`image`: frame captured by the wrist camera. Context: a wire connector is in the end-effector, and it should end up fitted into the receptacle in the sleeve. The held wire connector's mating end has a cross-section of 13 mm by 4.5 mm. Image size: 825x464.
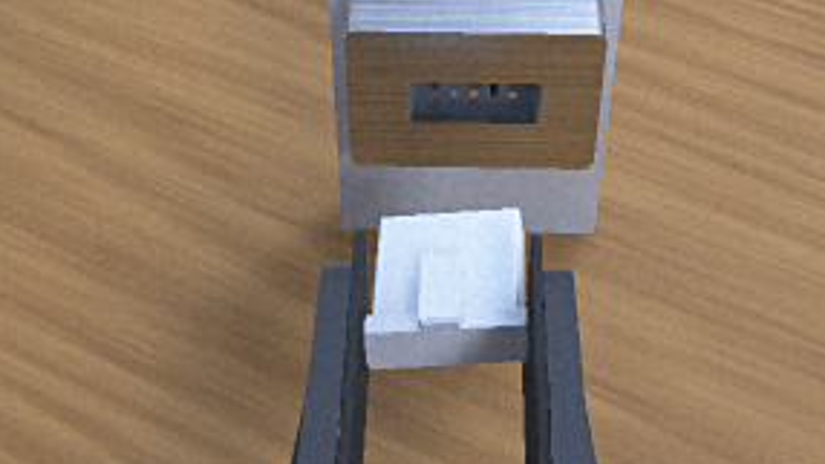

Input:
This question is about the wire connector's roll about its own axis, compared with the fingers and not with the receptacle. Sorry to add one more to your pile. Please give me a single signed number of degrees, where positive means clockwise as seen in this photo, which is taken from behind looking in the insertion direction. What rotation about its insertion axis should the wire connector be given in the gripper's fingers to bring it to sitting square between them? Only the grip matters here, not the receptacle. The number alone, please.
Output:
8.7
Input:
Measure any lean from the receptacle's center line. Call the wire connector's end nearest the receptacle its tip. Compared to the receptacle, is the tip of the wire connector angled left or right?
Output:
Right.
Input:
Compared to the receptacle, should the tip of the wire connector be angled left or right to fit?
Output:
Left.
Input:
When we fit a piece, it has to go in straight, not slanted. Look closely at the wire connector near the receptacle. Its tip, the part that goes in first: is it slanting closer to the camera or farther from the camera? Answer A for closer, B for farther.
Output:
A
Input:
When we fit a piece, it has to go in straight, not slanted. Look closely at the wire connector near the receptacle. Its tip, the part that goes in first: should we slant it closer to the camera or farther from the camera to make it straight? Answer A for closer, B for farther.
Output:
B
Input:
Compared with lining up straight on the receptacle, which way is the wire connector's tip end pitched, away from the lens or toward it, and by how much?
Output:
Toward the lens, 3.3°
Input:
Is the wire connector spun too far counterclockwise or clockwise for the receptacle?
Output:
Counterclockwise
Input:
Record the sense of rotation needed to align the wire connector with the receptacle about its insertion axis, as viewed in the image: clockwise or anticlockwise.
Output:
clockwise
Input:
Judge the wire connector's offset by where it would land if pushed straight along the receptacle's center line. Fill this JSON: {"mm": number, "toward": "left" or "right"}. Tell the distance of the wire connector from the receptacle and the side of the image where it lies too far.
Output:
{"mm": 2, "toward": "left"}
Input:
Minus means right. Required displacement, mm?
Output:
-2 mm
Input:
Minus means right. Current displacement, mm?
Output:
2 mm
